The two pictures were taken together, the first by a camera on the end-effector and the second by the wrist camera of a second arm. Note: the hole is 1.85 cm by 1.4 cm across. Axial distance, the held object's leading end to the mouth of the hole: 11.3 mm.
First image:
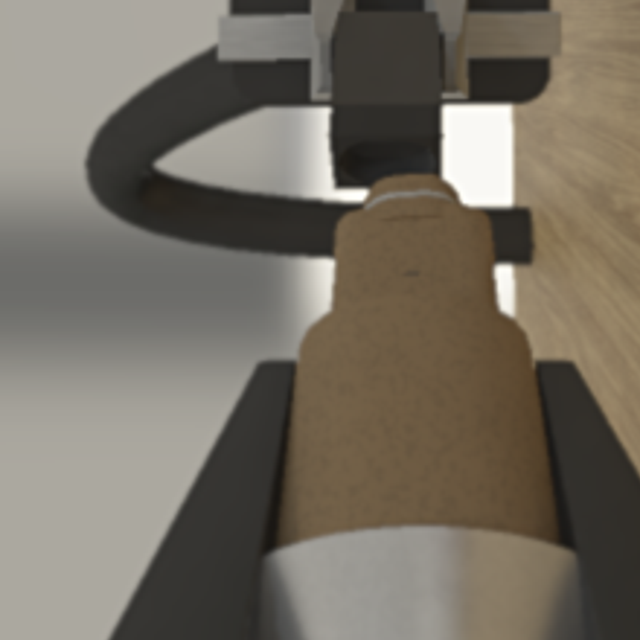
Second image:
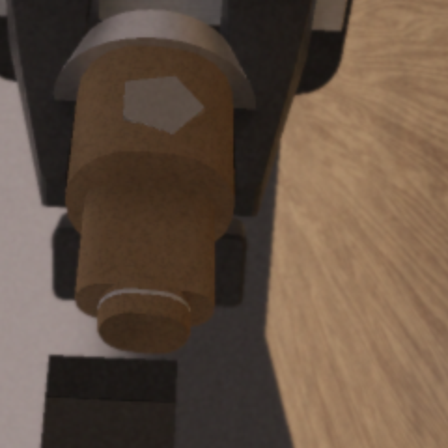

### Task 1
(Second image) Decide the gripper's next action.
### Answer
Swing the held object's rear end 9.1 deg toward the camera, pivoting on its leading end. Twist it 4.8 deg clockwise, as seen from its rear end. Move the held object 5 mm left and 4 mm toward the camera. Then push it straight in.

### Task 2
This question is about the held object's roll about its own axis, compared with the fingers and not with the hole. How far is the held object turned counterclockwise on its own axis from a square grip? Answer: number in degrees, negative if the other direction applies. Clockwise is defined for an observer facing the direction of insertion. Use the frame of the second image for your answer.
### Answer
4.5
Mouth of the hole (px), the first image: (387, 164)
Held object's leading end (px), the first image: (412, 200)
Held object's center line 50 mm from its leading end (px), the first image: (417, 483)
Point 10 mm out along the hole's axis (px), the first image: (386, 208)
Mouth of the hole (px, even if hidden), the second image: (113, 378)
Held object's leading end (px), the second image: (143, 334)
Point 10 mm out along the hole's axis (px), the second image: (116, 328)
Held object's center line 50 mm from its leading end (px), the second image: (152, 147)
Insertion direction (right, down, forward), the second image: [-0.05, 0.92, -0.39]
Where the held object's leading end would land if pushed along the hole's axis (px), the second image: (140, 389)
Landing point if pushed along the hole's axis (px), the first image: (411, 150)
